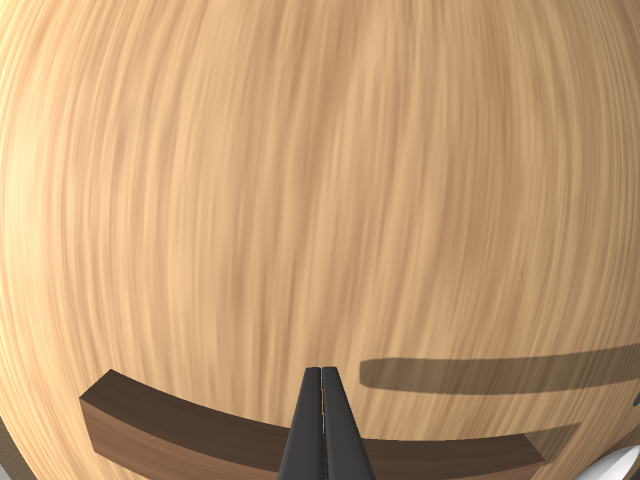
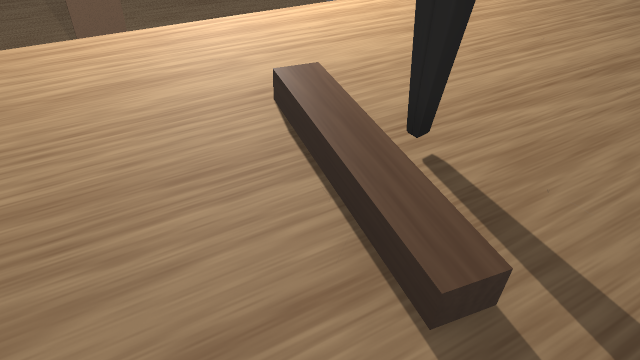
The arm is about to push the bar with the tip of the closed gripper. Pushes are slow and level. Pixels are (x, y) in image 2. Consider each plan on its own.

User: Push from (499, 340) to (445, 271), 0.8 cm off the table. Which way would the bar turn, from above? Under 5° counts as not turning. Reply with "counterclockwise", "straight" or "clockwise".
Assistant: straight

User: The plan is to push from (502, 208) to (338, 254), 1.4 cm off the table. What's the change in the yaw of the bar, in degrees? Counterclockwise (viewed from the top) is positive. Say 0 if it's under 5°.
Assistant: -30

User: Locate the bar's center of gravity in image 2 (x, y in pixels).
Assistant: (358, 159)

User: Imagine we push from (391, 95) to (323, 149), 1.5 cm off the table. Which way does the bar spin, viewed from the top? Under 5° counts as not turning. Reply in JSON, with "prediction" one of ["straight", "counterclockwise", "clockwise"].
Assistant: {"prediction": "counterclockwise"}

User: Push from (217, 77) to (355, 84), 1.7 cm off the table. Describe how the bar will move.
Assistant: It slides, and turns clockwise by about 25° (seen from above).

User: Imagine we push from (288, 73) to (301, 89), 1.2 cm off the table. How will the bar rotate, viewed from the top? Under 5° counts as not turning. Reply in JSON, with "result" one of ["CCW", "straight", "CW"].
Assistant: {"result": "straight"}

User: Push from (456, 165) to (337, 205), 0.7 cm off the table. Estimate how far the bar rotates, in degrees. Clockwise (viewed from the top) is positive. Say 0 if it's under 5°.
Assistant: 26

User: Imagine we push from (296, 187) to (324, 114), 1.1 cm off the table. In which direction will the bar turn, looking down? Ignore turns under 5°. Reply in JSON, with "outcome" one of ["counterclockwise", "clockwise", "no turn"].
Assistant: {"outcome": "clockwise"}

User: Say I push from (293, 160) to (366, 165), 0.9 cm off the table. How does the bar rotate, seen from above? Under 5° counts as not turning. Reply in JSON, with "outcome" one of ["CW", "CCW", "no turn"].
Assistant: {"outcome": "no turn"}

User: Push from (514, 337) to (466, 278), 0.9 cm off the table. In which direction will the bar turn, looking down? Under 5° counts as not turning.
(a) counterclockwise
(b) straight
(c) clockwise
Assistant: b
